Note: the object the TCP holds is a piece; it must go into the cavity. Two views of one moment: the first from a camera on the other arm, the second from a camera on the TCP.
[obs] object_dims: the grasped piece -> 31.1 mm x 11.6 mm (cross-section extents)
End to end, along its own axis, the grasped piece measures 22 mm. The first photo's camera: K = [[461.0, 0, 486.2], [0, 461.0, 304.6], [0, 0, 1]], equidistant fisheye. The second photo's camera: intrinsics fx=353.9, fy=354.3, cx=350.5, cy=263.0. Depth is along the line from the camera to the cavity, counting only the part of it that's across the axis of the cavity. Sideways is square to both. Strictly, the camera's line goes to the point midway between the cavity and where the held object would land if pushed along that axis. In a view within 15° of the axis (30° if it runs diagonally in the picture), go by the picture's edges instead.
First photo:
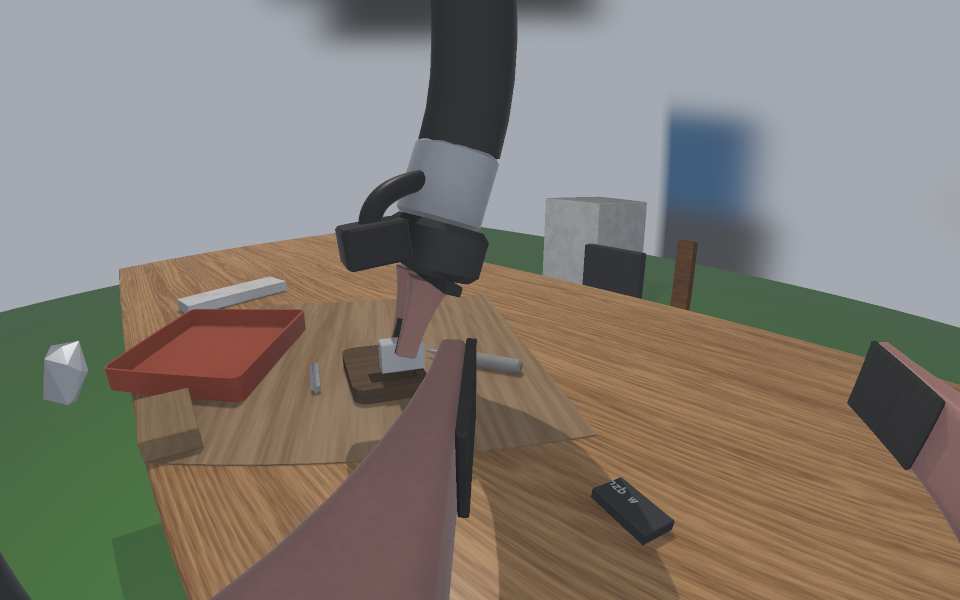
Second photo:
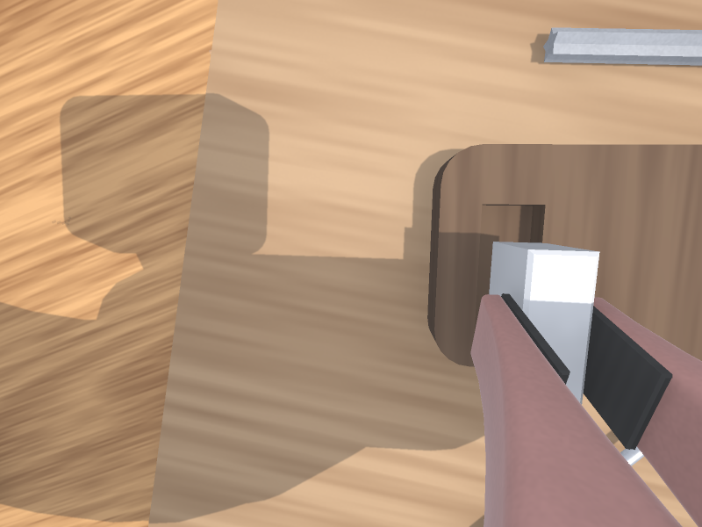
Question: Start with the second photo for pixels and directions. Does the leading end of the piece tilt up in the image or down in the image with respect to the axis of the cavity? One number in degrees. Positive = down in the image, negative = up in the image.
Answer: -1.5
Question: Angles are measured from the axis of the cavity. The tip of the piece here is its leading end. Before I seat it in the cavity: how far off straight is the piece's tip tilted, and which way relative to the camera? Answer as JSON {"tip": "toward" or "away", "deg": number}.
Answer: {"tip": "away", "deg": 2.7}
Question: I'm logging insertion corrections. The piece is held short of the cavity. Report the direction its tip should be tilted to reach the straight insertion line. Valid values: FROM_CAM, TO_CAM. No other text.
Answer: TO_CAM
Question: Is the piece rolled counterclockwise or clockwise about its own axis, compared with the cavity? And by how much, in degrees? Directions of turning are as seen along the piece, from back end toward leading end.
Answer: 0.7 degrees clockwise
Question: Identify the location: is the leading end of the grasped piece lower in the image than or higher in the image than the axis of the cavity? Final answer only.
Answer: lower
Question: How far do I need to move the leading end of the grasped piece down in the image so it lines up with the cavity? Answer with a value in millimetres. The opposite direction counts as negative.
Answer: -6.6
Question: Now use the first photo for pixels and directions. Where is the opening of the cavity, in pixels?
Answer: [392, 375]
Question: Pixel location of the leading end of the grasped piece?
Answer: [402, 367]
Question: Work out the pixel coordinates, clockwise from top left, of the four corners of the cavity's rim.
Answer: [368, 374], [413, 367], [418, 376], [371, 382]
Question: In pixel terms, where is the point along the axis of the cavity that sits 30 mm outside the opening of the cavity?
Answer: [390, 336]
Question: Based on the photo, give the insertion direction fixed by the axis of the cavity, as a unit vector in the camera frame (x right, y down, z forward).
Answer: [-0.02, 0.96, 0.29]
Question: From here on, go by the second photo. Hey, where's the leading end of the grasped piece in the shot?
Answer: [512, 307]
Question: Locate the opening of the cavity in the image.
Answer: [508, 274]
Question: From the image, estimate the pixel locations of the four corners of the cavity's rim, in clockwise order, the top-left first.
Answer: [482, 204], [545, 204], [534, 342], [473, 340]
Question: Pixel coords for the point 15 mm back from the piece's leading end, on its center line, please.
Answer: [538, 326]
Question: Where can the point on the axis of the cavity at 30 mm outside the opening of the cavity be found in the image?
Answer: [579, 303]
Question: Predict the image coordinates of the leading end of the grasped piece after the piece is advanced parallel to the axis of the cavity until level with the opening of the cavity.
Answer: [504, 302]
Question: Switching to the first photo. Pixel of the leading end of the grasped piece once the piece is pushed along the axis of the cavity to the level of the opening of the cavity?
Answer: [402, 374]
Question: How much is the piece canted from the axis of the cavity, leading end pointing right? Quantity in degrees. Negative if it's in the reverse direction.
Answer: -0.7
